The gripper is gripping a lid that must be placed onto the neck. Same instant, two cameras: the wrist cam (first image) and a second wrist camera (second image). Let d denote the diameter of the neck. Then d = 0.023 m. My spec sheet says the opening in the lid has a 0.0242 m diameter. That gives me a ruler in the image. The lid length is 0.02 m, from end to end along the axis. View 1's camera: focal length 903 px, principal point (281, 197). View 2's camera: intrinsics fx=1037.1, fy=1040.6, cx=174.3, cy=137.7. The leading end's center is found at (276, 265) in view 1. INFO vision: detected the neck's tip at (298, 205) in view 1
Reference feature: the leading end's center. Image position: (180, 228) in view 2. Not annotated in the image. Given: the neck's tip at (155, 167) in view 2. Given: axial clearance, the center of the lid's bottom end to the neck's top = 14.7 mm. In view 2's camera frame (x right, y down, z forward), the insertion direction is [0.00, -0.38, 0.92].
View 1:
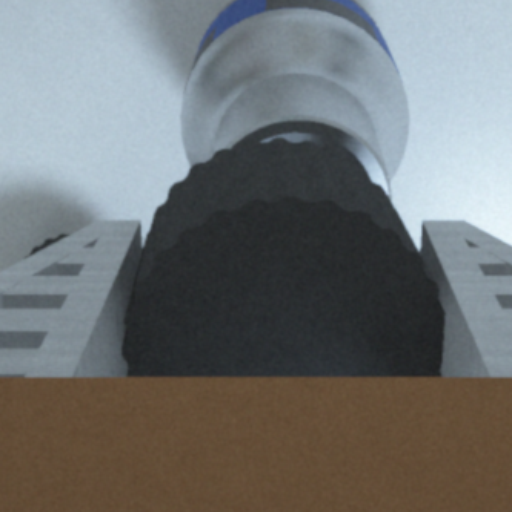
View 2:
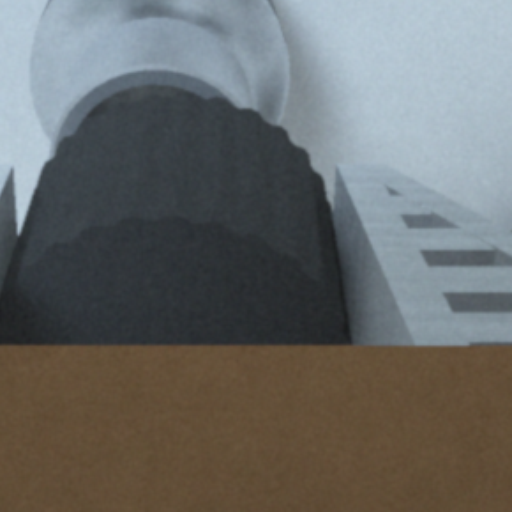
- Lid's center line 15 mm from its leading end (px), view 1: (283, 327)
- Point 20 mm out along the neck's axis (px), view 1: (301, 286)
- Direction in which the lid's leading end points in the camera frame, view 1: [-0.05, -0.31, 0.95]
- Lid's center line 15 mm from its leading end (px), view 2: (172, 331)
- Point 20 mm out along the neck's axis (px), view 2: (151, 259)
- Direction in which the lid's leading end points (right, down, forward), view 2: [0.05, -0.48, 0.88]
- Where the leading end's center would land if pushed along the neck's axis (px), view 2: (180, 164)
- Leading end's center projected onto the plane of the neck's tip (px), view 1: (276, 208)
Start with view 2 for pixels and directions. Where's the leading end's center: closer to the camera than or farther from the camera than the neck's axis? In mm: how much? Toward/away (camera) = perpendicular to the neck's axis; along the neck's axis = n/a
Closer, 0.4 mm
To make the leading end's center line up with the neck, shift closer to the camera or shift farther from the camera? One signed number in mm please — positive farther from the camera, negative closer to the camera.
+0.4
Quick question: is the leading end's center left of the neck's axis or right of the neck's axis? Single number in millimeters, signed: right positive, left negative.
+2.6
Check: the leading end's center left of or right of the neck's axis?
Right
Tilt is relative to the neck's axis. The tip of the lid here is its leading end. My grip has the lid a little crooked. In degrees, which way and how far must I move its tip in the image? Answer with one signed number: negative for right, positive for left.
3°
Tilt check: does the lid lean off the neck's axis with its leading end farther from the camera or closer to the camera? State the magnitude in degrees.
Closer, 6°
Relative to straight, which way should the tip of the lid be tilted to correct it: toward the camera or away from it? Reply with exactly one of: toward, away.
away
